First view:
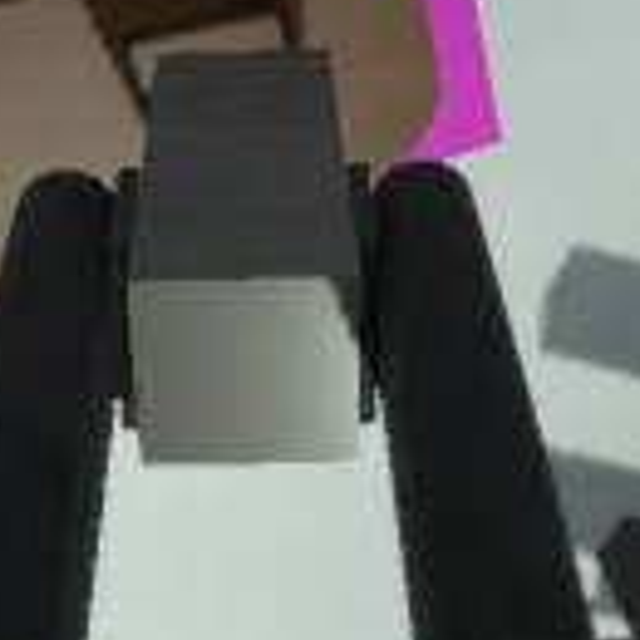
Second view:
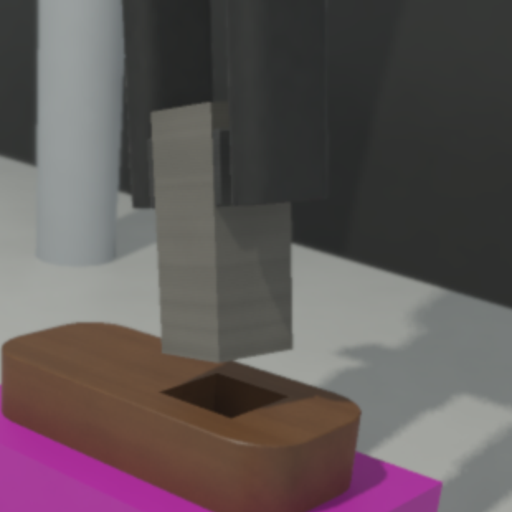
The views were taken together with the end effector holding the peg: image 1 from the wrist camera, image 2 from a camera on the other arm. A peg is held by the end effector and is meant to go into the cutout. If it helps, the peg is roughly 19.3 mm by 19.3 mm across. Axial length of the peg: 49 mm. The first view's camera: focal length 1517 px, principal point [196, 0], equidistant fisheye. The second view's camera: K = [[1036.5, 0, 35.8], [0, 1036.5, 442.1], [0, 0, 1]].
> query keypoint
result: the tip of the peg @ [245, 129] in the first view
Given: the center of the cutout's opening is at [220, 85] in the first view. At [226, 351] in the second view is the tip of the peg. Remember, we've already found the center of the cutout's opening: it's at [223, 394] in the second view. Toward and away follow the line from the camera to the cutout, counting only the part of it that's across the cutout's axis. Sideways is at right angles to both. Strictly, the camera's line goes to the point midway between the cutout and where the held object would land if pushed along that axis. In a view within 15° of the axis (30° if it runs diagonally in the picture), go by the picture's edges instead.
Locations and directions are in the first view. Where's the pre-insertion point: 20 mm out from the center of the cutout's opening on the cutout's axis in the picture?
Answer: [253, 157]

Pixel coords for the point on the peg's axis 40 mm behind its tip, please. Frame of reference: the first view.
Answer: [246, 316]

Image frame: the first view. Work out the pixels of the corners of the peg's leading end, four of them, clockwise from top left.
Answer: [156, 53], [328, 48], [330, 200], [165, 205]

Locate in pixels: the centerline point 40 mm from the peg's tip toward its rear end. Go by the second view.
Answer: [220, 154]

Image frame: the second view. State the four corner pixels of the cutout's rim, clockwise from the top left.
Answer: [158, 392], [217, 372], [289, 396], [231, 418]

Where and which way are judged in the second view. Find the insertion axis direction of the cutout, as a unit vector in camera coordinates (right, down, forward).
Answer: [-0.01, 0.92, 0.40]

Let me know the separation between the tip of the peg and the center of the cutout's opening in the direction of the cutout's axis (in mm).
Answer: 10.2 mm

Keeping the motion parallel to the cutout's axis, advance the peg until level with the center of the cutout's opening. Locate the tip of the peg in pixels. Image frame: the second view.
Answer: [222, 396]

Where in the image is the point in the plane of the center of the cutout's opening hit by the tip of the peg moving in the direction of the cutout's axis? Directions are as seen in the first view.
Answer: [228, 93]

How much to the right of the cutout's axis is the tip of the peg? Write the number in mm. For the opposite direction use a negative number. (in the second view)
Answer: -0.3

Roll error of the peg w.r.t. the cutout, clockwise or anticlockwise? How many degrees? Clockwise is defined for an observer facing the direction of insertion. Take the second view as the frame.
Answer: clockwise, 12 degrees

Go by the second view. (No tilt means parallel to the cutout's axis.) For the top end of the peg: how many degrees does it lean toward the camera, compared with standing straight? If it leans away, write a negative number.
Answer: -8°

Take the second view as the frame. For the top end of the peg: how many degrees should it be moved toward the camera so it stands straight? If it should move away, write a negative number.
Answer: +8°

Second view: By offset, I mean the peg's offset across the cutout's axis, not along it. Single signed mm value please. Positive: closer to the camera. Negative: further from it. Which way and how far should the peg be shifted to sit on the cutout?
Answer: -1.5

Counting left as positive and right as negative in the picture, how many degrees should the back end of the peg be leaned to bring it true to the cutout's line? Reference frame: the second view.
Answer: -7°

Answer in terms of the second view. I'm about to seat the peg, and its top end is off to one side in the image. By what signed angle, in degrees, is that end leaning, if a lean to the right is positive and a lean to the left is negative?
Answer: -7°

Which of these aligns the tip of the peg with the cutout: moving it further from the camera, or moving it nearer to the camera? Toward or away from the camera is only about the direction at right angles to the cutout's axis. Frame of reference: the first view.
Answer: nearer

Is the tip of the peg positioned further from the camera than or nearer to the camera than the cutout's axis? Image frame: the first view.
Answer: further
